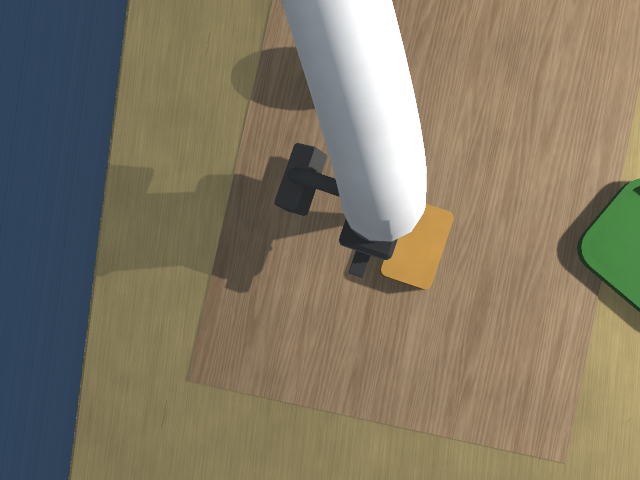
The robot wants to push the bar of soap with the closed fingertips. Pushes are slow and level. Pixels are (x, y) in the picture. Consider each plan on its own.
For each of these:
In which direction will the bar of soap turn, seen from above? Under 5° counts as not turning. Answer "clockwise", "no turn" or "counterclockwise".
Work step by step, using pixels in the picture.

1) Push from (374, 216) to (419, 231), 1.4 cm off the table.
Center of mass: (416, 244)
Looking along the push, its line passes 1.3 cm left of the center of mass.
Pushing on the left turns it clockwise.
Answer: clockwise

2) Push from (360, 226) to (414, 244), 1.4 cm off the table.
Center of mass: (416, 244)
Looking along the push, its line passes 0.1 cm right of the center of mass.
That leaves almost no lever to turn it.
Answer: no turn

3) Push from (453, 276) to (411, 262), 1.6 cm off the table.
Center of mass: (416, 244)
Looking along the push, its line passes 1.8 cm left of the center of mass.
Pushing on the left turns it clockwise.
Answer: clockwise

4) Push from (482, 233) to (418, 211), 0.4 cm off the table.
Center of mass: (416, 244)
Looking along the push, its line passes 3.3 cm right of the center of mass.
Pushing on the right turns it counterclockwise.
Answer: counterclockwise

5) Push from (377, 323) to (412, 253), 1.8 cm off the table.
Center of mass: (416, 244)
The line of the push goes through the center of mass.
That leaves almost no lever to turn it.
Answer: no turn
